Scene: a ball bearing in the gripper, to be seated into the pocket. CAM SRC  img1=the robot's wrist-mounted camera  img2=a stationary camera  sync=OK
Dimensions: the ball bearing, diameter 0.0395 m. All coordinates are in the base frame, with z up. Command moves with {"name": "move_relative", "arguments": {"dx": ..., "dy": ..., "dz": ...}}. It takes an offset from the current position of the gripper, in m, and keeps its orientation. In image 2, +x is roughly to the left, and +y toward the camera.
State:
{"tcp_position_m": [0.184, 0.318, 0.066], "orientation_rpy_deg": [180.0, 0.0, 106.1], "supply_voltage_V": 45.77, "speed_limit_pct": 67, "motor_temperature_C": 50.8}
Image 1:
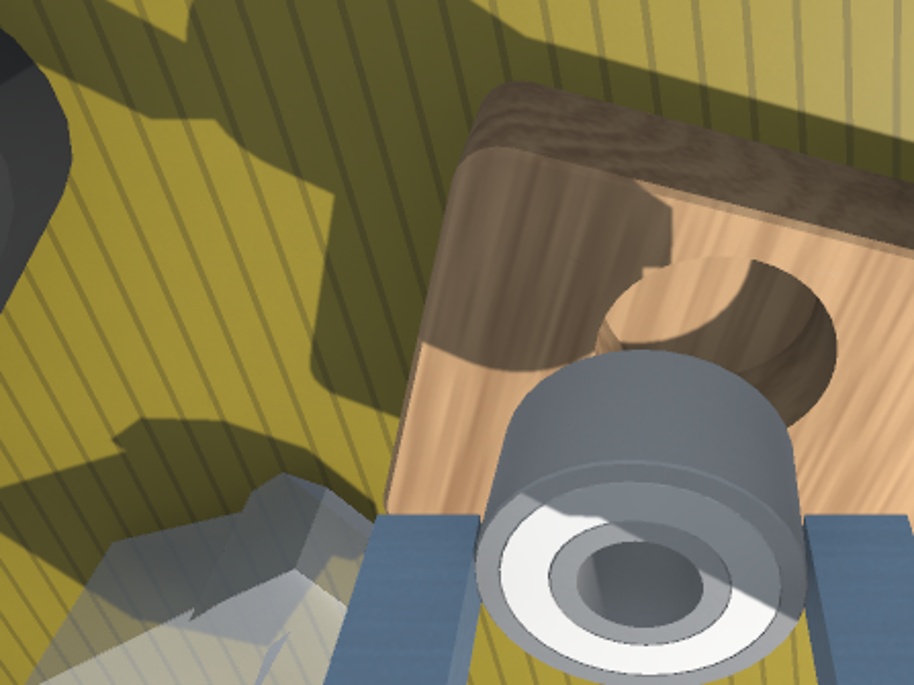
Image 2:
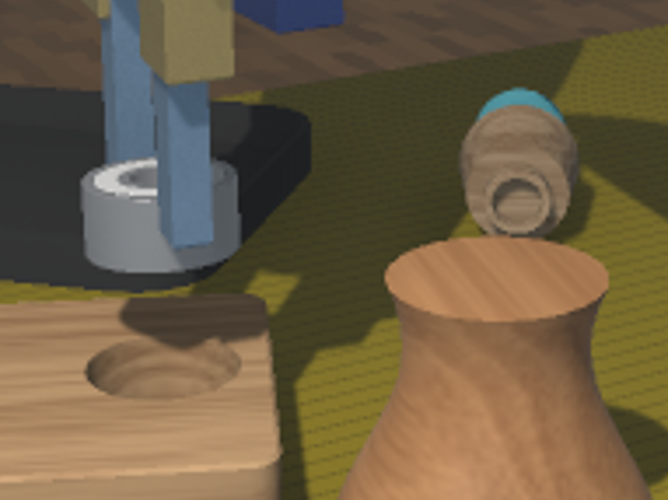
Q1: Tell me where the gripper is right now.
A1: [0.184, 0.318, 0.066]
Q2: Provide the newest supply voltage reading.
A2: 45.77 V
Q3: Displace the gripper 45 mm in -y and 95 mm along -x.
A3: {"name": "move_relative", "arguments": {"dx": -0.095, "dy": -0.045, "dz": 0.000}}
